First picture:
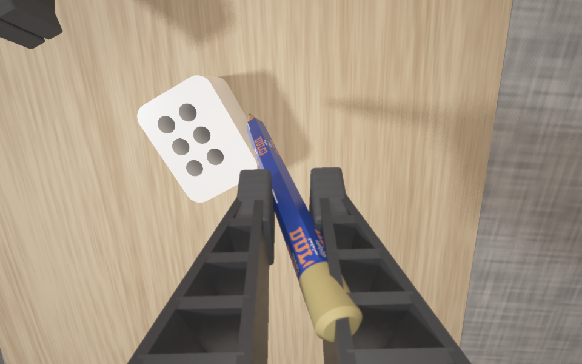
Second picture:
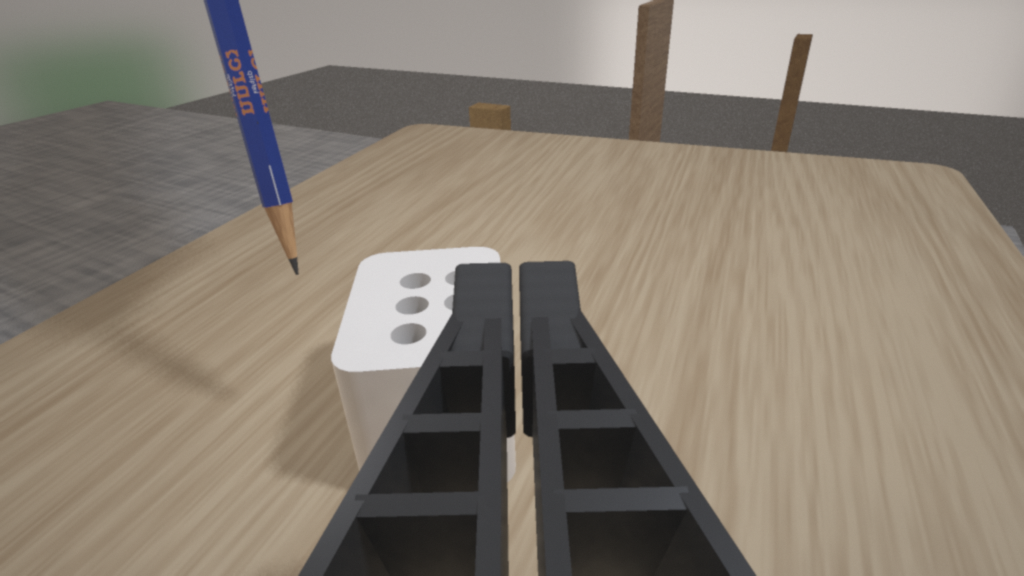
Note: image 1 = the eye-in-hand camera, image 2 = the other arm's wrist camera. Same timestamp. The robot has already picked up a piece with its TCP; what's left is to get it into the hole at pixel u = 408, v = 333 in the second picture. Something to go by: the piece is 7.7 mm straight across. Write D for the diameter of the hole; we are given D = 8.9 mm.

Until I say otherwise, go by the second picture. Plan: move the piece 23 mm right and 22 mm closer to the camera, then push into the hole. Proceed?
Not yet. Swing the piece's tail end 17° closer to the camera, pivoting on its leading end. Then make that move, and guide it straight in.
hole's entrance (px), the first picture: x=187, y=112
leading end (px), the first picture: x=249, y=114
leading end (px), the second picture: x=297, y=274
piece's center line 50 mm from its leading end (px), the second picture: x=240, y=70
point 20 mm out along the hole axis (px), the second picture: x=397, y=262
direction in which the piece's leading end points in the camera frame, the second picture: [0.16, 0.95, 0.27]
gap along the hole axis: 10 mm
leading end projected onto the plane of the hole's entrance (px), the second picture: x=306, y=308
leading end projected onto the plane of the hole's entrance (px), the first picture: x=252, y=112
